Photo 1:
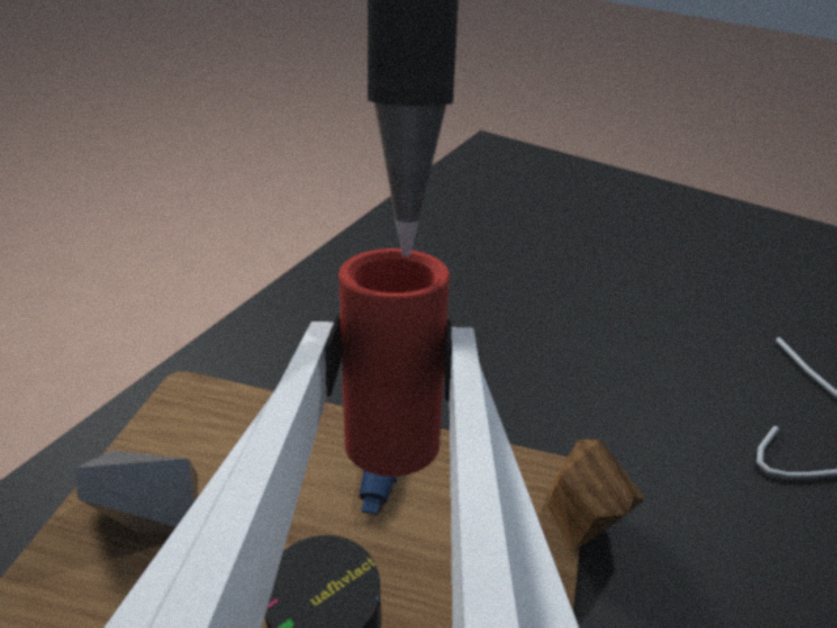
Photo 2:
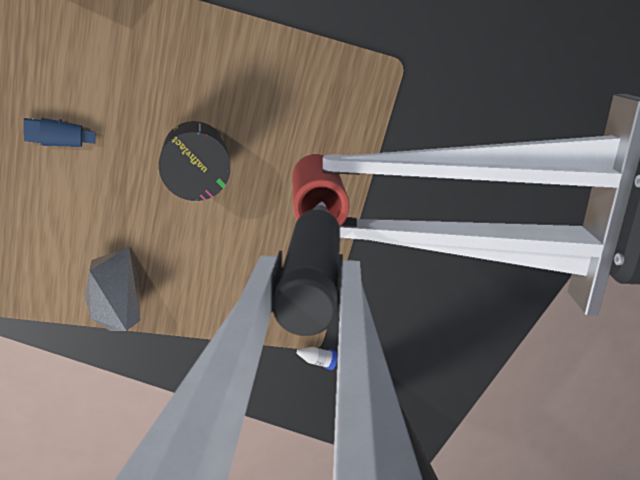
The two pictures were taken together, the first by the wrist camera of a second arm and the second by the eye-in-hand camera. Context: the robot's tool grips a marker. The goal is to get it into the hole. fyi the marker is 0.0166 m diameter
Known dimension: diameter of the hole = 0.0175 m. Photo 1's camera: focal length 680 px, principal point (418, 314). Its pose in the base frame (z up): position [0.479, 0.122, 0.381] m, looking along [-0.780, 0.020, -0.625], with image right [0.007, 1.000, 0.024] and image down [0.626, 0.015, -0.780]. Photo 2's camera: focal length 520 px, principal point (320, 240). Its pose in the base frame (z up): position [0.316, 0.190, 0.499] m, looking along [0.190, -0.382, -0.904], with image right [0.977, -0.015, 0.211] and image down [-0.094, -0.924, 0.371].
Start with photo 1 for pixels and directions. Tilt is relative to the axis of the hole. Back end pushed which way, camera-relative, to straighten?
Toward the camera.
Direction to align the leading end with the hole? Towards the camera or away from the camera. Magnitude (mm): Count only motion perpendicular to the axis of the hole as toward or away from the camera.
0 mm
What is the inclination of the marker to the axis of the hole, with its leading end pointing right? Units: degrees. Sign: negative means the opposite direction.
0
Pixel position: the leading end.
(406, 255)
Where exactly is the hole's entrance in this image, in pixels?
(394, 271)
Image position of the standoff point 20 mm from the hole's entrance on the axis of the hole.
(395, 180)
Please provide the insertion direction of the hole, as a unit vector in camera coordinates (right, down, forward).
[-0.03, 0.87, 0.50]
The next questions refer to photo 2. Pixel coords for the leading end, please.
(321, 204)
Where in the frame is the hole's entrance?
(321, 207)
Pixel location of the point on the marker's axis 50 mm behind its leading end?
(313, 252)
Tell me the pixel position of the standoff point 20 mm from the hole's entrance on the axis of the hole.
(324, 223)
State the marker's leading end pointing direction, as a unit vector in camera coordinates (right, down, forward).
[0.06, -0.37, 0.93]
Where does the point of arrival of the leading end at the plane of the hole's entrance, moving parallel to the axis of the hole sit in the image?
(321, 201)
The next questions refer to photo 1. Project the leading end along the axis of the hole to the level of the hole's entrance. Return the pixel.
(405, 271)
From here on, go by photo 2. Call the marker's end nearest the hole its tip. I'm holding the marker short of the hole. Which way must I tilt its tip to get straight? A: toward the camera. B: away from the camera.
A
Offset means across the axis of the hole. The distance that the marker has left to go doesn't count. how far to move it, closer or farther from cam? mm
farther, 2 mm
